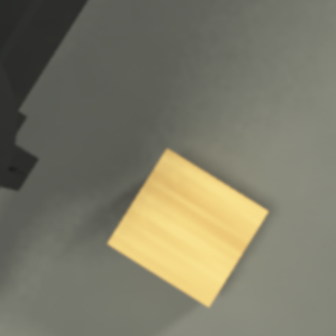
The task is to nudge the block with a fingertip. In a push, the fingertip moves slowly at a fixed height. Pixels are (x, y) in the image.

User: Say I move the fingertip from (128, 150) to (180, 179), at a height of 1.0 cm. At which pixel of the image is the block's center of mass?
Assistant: (190, 228)

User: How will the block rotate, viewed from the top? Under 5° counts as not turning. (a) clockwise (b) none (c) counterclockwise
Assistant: a
